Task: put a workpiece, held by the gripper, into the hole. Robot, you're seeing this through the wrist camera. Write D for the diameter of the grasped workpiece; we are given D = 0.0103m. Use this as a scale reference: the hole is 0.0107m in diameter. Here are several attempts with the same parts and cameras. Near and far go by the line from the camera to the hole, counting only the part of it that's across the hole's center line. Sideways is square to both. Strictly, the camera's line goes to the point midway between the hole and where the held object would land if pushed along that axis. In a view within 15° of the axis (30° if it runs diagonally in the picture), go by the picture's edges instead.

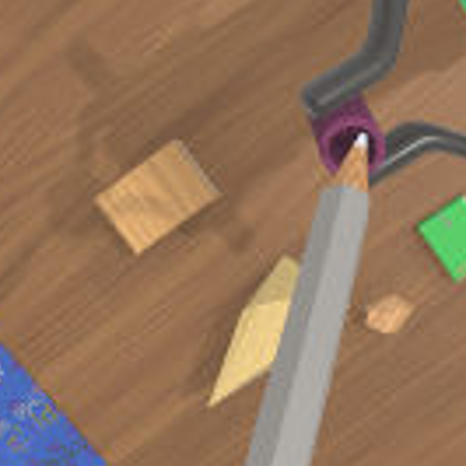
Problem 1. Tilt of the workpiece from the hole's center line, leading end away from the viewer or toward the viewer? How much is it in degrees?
toward, 12 degrees

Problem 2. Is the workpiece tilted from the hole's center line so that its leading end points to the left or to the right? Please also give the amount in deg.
right, 21 degrees

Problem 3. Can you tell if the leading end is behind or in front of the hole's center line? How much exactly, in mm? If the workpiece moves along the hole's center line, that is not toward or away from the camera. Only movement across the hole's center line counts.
in front, 6.3 mm
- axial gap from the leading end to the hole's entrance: 11.4 mm

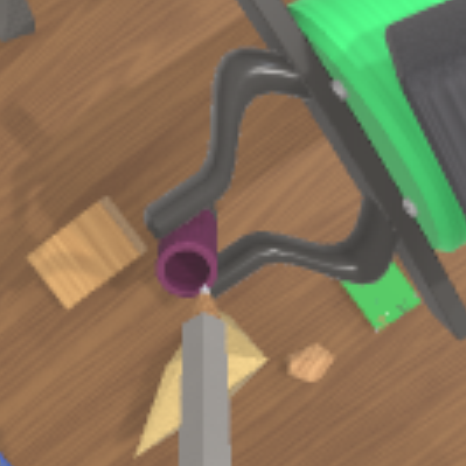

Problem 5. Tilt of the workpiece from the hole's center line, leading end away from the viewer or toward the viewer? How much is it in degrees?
0 degrees

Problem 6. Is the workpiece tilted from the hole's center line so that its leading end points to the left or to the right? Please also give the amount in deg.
0 degrees

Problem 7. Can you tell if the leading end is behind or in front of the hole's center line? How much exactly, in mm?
behind, 2.2 mm
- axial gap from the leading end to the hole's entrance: 3.8 mm

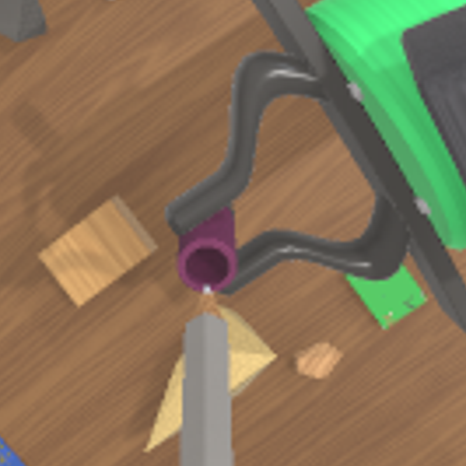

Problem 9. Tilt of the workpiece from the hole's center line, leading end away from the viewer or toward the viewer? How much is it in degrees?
0 degrees

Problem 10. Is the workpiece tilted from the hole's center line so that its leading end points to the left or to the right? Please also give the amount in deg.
0 degrees

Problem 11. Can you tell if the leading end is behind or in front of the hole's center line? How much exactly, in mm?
0.0 mm
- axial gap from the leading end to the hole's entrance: 11.1 mm

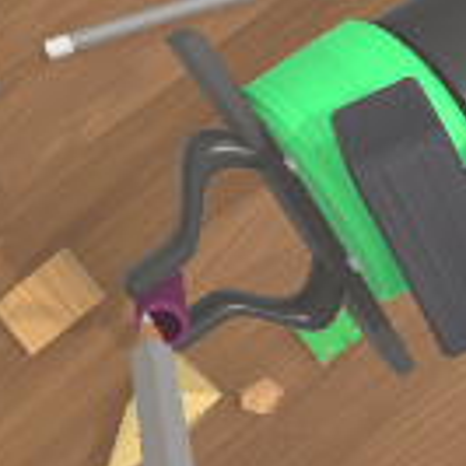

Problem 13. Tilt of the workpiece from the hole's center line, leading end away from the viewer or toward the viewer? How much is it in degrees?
away, 2 degrees

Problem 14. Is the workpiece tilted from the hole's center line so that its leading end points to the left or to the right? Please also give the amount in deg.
left, 2 degrees

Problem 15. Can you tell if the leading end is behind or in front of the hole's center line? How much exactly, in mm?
in front, 17.3 mm
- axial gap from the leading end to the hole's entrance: 27.9 mm
